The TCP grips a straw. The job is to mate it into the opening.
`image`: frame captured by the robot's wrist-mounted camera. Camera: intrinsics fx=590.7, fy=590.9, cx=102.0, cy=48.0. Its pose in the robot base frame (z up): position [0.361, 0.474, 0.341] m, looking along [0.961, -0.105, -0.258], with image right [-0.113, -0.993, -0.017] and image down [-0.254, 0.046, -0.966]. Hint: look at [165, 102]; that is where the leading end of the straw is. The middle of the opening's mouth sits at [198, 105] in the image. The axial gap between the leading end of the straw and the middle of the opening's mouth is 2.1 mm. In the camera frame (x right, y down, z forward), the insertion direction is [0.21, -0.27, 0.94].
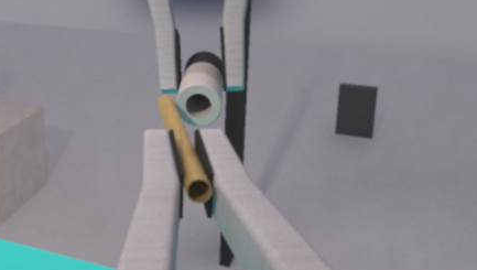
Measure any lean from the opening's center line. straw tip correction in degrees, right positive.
10

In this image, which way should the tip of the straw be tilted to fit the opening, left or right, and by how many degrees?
Right, 10 degrees

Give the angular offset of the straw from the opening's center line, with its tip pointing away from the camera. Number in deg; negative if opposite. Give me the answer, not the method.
9

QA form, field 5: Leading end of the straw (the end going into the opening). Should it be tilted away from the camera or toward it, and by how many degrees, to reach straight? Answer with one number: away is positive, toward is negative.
-9°

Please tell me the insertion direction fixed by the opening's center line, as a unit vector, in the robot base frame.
[0.95, -0.32, 0.01]

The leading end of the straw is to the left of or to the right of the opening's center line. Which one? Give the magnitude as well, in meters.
0.0133 m left

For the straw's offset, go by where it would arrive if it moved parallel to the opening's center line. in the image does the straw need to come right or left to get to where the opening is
right

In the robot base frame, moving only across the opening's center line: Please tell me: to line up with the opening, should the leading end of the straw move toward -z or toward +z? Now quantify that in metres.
0.0013 m -z

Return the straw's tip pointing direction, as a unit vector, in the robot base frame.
[0.99, -0.12, -0.11]

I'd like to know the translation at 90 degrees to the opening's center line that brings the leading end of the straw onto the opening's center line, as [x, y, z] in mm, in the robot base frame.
[-4.3, -12.6, -1.3]

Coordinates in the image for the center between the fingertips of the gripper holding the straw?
[183, 149]

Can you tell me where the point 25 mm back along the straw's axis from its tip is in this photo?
[171, 119]

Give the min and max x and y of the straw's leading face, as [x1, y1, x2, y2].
[157, 94, 173, 110]

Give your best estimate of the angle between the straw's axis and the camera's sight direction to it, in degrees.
15

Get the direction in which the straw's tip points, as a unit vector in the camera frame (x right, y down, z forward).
[0.01, -0.15, 0.99]

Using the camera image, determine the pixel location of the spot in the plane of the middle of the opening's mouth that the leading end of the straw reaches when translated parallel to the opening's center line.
[165, 100]

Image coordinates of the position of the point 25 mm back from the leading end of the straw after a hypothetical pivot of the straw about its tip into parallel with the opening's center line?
[157, 126]
